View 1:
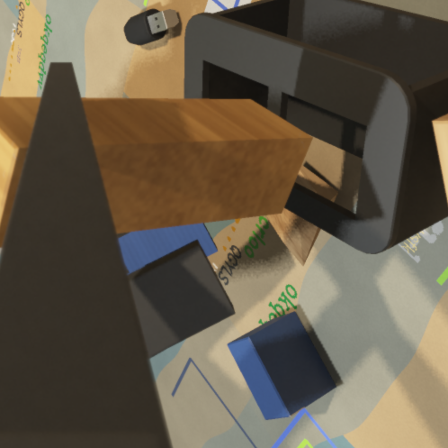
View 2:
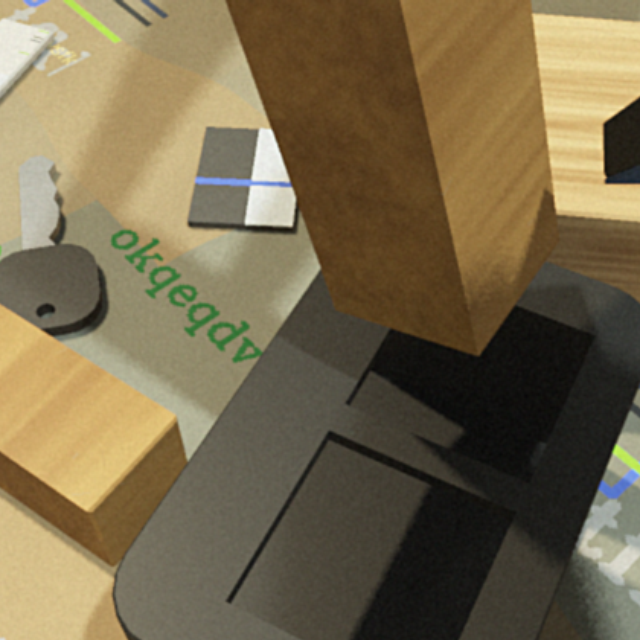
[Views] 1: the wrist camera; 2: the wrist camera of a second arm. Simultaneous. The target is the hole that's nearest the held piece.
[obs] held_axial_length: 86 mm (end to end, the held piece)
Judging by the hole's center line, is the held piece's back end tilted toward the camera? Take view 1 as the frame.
yes
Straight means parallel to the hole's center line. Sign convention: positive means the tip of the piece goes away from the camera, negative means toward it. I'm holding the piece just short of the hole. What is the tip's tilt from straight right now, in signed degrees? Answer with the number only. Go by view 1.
11
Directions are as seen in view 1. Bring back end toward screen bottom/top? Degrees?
Toward screen bottom, 12°
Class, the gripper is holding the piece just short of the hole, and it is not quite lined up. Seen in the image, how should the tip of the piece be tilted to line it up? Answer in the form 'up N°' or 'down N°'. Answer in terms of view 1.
up 12°
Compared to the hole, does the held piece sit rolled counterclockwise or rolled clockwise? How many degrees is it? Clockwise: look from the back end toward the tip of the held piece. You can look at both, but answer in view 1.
clockwise, 7°
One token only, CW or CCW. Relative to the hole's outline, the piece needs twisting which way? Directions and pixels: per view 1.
CCW
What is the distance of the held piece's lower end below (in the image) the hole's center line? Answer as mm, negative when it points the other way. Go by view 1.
-5
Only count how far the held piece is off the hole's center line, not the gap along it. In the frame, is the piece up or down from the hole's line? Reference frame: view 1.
It's up from the line in the frame.
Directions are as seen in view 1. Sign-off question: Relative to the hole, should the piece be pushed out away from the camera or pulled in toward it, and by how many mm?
Out away from the camera, 3 mm
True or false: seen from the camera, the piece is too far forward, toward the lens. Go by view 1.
True
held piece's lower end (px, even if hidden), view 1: [267, 155]
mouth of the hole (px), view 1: [317, 154]
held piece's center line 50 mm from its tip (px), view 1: [119, 162]
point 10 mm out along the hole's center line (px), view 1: [292, 164]
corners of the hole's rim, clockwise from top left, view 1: [281, 91], [366, 126], [354, 220], [275, 178]
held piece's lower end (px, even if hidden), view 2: [447, 278]
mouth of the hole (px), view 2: [473, 368]
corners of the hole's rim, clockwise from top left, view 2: [425, 270], [595, 335], [529, 483], [344, 403]
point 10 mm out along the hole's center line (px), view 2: [481, 328]
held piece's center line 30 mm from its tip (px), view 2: [403, 89]
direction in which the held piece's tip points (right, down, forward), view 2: [0.23, 0.67, 0.71]
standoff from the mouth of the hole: 19 mm
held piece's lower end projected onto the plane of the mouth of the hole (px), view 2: [436, 359]
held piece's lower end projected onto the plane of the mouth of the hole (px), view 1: [316, 135]
